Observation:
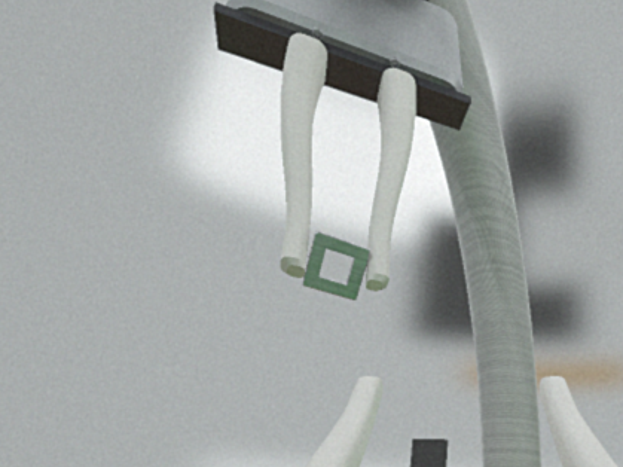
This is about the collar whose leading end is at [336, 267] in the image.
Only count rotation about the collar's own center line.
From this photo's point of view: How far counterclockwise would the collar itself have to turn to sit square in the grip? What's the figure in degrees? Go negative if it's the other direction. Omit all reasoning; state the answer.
7.3

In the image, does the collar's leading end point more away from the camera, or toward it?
Toward
